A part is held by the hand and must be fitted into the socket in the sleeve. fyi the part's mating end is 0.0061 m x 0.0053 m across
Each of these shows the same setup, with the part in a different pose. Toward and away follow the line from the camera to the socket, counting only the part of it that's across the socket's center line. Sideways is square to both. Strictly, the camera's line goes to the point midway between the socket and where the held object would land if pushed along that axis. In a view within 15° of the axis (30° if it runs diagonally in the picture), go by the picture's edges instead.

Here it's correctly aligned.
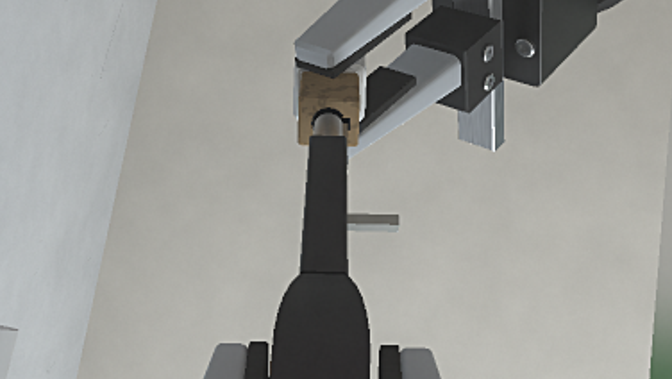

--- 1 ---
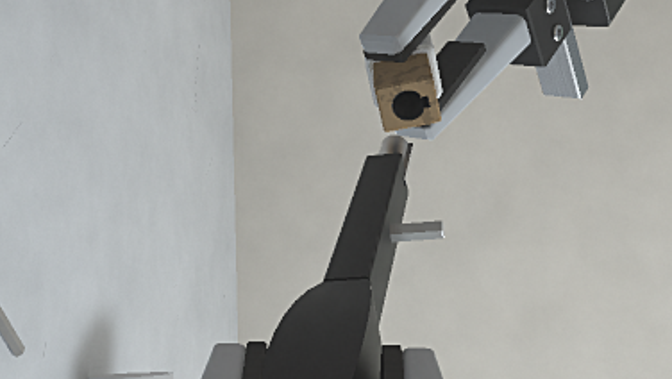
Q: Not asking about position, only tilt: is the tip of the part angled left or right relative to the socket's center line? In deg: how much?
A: right, 9°

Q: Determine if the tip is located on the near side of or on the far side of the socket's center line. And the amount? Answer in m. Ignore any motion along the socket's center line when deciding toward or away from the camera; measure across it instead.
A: far side, 0.004 m

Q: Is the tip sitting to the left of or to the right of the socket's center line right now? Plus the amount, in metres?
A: left, 0.004 m

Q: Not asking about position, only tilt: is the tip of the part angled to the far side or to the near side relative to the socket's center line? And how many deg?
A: far side, 5°

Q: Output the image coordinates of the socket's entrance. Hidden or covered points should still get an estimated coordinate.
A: [408, 105]

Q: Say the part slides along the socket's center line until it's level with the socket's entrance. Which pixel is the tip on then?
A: [393, 128]

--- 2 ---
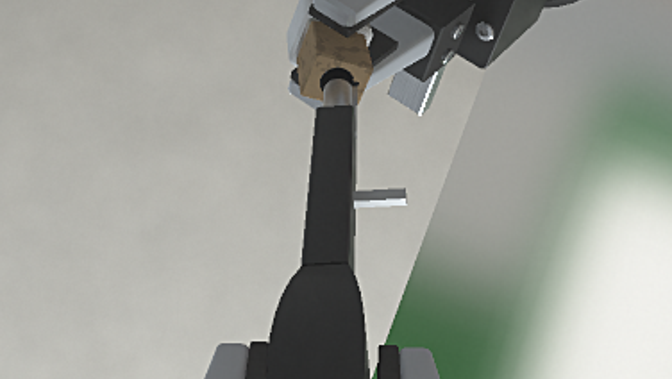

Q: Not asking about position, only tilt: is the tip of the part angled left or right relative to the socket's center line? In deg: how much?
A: right, 6°

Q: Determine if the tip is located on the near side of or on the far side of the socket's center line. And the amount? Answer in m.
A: 0.000 m

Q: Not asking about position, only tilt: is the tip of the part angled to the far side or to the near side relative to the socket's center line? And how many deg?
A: far side, 3°

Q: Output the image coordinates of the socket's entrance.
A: [336, 82]

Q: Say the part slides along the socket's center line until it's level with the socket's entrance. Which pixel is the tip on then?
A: [336, 81]

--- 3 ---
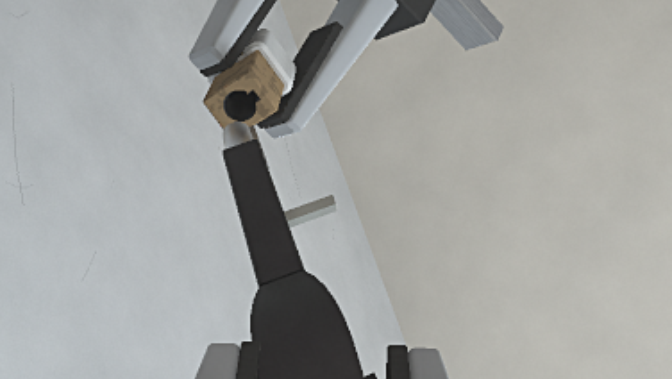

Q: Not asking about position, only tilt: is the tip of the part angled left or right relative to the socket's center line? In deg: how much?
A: left, 16°

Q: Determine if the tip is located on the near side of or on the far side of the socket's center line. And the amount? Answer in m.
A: far side, 0.002 m

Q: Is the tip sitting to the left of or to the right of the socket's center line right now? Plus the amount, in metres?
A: right, 0.001 m

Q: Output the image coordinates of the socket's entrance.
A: [239, 105]

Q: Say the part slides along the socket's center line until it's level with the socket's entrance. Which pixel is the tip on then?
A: [242, 118]
